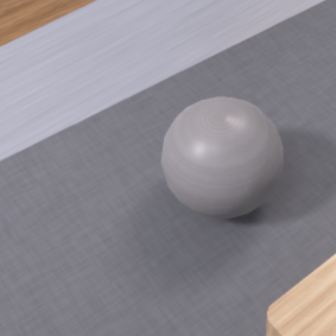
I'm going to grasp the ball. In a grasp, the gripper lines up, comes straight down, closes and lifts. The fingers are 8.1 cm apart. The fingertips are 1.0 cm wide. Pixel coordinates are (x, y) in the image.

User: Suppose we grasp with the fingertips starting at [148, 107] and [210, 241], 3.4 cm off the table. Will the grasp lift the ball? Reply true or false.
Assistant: false
